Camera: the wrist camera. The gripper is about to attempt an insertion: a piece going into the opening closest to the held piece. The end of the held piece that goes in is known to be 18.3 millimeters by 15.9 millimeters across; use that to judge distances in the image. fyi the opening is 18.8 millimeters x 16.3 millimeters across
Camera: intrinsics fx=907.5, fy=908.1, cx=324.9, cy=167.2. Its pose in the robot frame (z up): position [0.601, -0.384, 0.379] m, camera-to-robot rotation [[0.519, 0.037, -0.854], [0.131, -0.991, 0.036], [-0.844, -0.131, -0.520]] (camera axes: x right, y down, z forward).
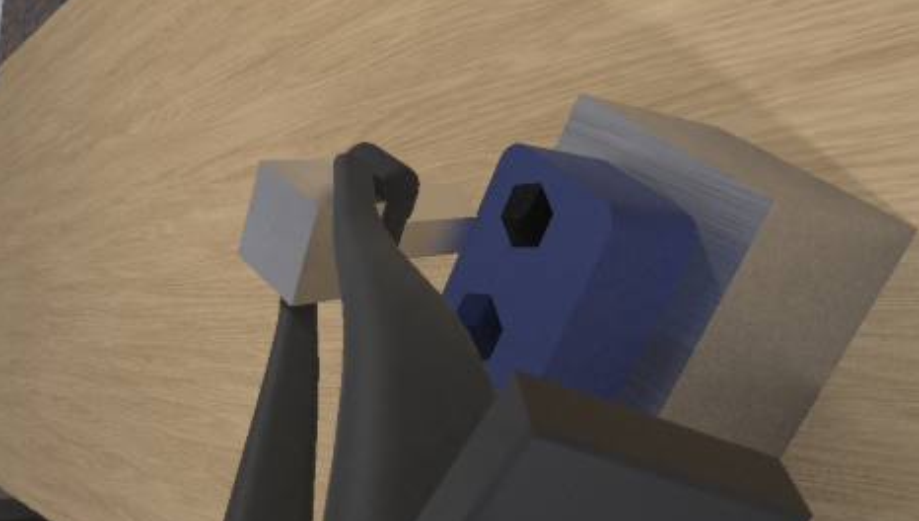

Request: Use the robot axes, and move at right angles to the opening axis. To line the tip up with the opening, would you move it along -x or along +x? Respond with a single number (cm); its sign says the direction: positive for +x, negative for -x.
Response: -0.7
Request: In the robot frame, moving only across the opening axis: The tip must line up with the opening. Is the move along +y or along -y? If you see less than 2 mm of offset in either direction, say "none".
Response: +y
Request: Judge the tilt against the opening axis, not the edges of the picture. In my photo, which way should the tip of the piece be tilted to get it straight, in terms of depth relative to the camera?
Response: Toward the camera
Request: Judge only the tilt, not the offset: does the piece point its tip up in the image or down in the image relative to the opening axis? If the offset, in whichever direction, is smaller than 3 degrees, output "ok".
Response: up
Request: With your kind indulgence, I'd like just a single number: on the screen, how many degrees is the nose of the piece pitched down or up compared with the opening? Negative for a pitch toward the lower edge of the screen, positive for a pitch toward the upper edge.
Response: +8.2°
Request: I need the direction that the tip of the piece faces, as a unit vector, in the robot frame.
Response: [-0.12, 0.14, -0.98]
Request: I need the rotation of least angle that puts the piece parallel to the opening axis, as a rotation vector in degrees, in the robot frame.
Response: [-8, -7, 0]
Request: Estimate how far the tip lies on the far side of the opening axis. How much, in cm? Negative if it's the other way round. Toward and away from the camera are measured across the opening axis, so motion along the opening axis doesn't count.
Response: -0.7
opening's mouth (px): (526, 215)
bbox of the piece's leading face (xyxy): [424, 184, 476, 251]
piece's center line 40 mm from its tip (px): (312, 228)
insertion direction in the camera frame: [0.84, 0.13, 0.52]
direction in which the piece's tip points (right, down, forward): [0.78, -0.02, 0.62]
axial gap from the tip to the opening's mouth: 3.1 cm
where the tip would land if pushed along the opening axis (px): (545, 231)
